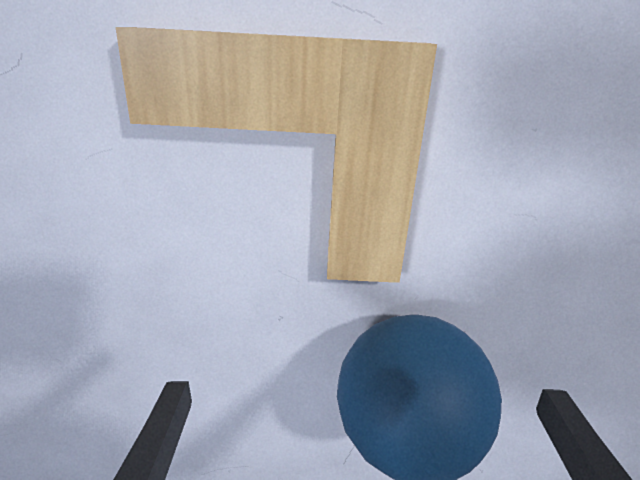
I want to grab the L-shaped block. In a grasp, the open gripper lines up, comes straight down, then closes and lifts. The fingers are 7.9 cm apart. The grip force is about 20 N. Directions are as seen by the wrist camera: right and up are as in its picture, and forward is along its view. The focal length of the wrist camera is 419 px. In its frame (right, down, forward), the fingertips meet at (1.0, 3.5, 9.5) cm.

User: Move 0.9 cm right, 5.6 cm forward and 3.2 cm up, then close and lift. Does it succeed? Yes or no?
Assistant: No

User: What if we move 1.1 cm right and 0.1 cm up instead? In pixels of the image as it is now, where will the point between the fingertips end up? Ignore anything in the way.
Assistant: (414, 390)

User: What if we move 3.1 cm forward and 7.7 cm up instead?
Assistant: (353, 100)

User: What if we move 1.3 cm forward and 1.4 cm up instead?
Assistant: (358, 323)
